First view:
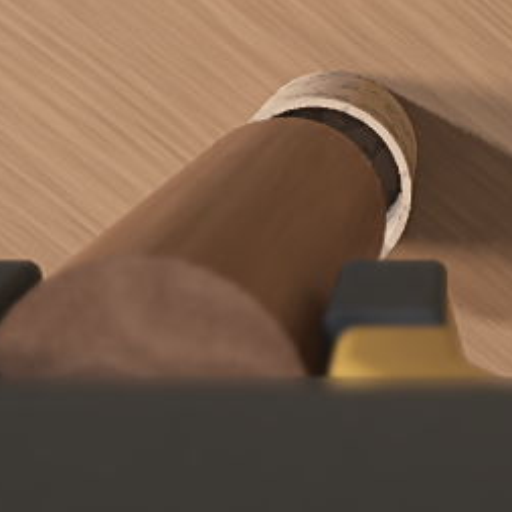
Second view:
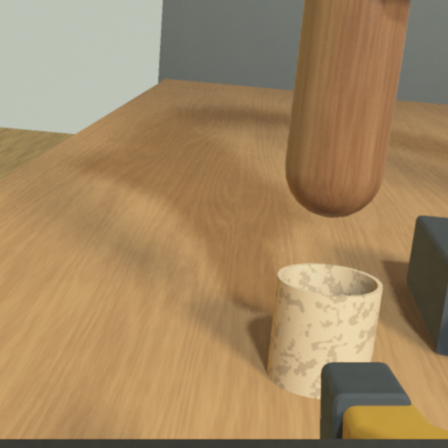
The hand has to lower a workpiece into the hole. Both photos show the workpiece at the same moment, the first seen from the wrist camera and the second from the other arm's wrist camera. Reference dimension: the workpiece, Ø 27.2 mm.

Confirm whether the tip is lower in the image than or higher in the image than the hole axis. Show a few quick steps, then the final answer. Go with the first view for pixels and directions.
Tip at (300, 196), hole at (315, 192)
Gap along the axis ≈ 19.5 mm
Pushed straight in, it lands at (315, 167)
Its miss has a component of 25.0 px up in the image
Scale that way ≈ 6.14 px/mm
Offset = 25.0 / 6.14 = 4.1 mm
Answer: higher

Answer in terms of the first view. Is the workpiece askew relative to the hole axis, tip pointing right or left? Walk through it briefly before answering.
Tip at (300, 196)
50 mm back along its center line: (225, 303)
If it were straight, that would be at (241, 311)
The difference has a component of 15.3 px left
At about 9.63 px/mm, that's 15.3 / 9.63 = 1.6 mm
Its rear end leans asin(1.6 / 50) = 2° that way, so its tip points right
Answer: right

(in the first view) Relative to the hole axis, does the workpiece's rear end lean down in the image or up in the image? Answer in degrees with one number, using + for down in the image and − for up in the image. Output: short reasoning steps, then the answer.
Tip at (300, 196)
50 mm back along its center line: (225, 303)
If it were straight, that would be at (241, 311)
The difference has a component of 8.1 px up in the image
At about 9.24 px/mm, that's 8.1 / 9.24 = 0.9 mm
Its rear end leans asin(0.9 / 50) = 1° that way, so its tip points down in the image
Answer: -1
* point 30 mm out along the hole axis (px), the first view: (290, 244)
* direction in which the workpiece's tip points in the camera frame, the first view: [0.03, -0.15, 0.99]
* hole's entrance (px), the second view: (329, 279)
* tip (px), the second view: (327, 215)
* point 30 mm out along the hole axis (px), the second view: (343, 177)
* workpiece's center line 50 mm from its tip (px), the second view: (353, 30)
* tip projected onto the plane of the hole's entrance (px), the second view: (319, 281)

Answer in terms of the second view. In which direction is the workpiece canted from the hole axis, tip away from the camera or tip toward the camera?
away

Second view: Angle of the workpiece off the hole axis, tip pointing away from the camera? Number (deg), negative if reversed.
2
